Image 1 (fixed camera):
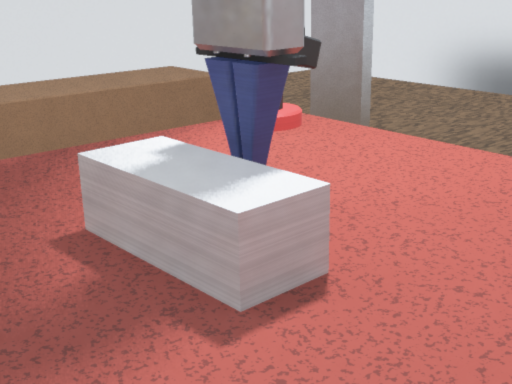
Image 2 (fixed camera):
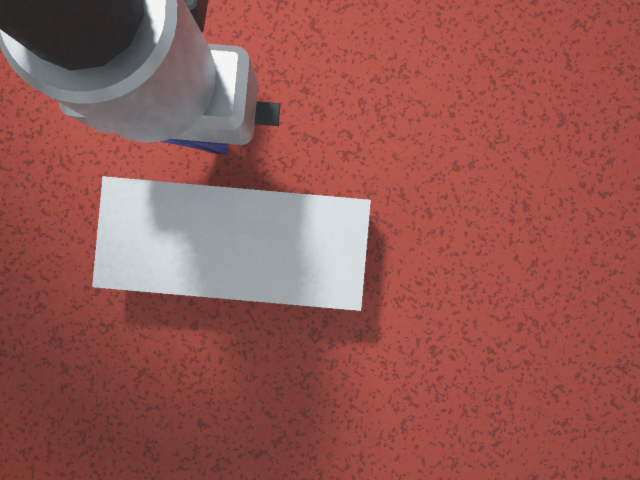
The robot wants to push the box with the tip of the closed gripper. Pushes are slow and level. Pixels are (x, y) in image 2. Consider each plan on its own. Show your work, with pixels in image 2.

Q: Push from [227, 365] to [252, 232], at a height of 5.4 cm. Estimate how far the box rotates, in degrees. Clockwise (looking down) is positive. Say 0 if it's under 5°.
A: Center of mass: [238, 243]
Looking along the push, its line passes 1.2 cm right of the center of mass.
Pushing on the right turns it counterclockwise.
Answer: -14

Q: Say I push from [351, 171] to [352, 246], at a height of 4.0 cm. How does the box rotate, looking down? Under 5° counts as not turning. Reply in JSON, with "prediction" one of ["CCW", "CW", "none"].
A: Center of mass: [238, 243]
Looking along the push, its line passes 8.2 cm left of the center of mass.
Pushing on the left turns it clockwise.
Answer: {"prediction": "CW"}
